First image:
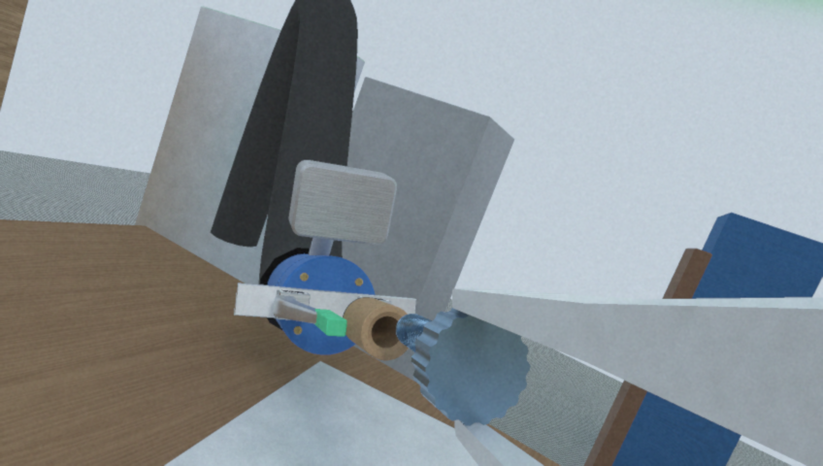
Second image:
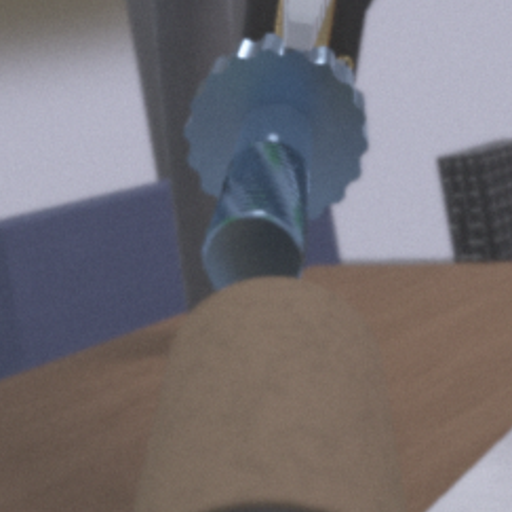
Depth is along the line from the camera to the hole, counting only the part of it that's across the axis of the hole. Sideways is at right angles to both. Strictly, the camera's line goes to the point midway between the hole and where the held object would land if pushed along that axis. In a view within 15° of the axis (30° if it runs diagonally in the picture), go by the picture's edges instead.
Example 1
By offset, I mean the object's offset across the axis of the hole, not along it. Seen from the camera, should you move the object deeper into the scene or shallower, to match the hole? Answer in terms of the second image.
Deeper
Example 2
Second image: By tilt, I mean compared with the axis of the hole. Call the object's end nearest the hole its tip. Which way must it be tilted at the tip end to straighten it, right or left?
right
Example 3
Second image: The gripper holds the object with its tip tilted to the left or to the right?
The tip is tilted to the left.
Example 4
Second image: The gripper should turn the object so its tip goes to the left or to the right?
So the tip goes to the right.
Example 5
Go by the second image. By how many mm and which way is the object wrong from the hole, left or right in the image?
3.1 mm left
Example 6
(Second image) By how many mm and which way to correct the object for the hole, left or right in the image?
3.1 mm right
